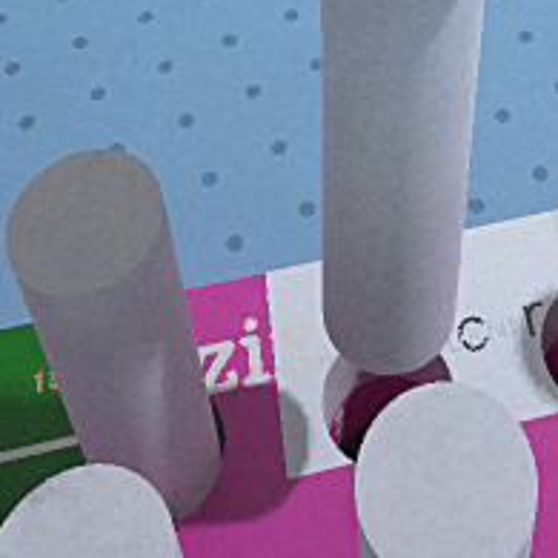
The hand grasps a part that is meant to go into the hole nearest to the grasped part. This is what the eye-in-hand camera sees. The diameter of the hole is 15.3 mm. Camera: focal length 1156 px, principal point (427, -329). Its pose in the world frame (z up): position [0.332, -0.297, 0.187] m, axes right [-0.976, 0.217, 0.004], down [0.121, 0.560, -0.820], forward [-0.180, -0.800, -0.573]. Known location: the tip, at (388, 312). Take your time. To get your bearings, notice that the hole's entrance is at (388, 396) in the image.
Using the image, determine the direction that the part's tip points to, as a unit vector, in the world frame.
[0.06, 0.08, -0.99]
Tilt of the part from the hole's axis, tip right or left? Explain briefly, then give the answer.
Tip at (388, 312)
30 mm back along its center line: (397, 111)
If it were straight, that would be at (383, 138)
The difference has a component of 15.3 px right
At about 11.42 px/mm, that's 15.3 / 11.42 = 1.3 mm
Its back end leans asin(1.3 / 30) = 2° that way, so its tip points left
So: Left
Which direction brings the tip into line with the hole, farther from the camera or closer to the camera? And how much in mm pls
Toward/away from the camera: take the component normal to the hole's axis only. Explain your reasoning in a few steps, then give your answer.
Tip at (388, 312), hole at (388, 396)
Gap along the axis ≈ 24.1 mm
Pushed straight in, it lands at (392, 419)
Its miss has a component of 22.7 px closer to the camera
Scale that way ≈ 9.57 px/mm
Offset = 22.7 / 9.57 = 2.4 mm
So: Farther, 2.4 mm
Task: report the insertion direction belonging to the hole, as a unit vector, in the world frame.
[0.00, 0.00, -1.00]
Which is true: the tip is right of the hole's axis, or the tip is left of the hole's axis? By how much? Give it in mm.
Right, 0.3 mm
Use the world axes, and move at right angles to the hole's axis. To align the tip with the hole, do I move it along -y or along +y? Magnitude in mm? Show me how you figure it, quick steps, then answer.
Move right ≈ -0.3 mm, along [-0.99, 0.16, 0.00]
Move farther from the camera ≈ 2.4 mm, along [-0.16, -0.99, 0.00]
y: -0.3 × 0.16 + 2.4 × -0.99 = -2.4 mm
So: -y, 2.4 mm
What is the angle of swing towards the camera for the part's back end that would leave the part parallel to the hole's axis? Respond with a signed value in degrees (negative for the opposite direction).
5
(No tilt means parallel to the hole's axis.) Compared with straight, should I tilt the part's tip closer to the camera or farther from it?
Farther from the camera.
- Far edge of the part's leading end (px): (386, 257)
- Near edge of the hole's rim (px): (390, 472)
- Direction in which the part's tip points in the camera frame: [-0.04, 0.87, 0.49]
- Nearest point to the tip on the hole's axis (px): (384, 289)
